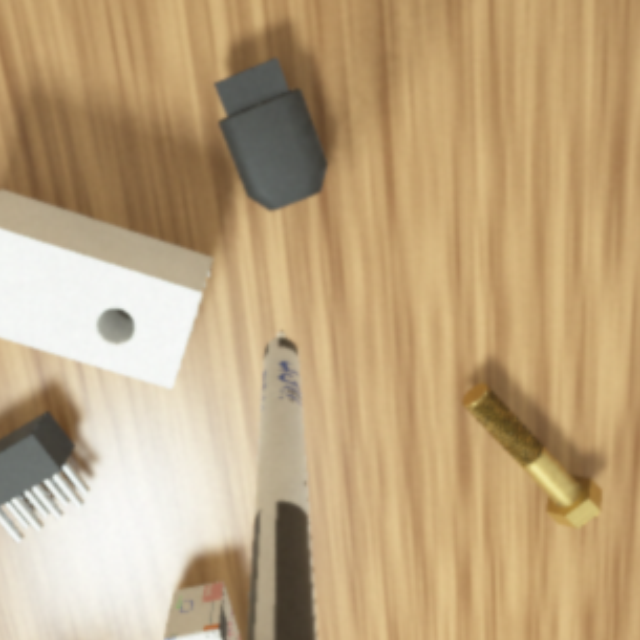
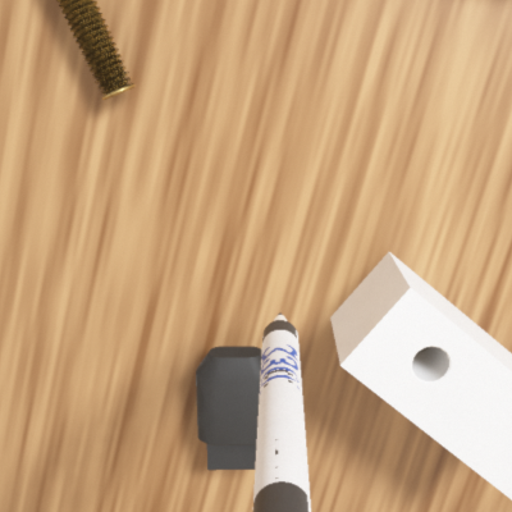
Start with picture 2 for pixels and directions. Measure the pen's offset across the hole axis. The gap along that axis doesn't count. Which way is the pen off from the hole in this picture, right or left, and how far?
Left, 32.9 mm
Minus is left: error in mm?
-32.9 mm
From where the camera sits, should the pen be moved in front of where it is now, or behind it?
behind
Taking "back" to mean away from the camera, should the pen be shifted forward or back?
back
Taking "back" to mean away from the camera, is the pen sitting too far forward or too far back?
too far forward
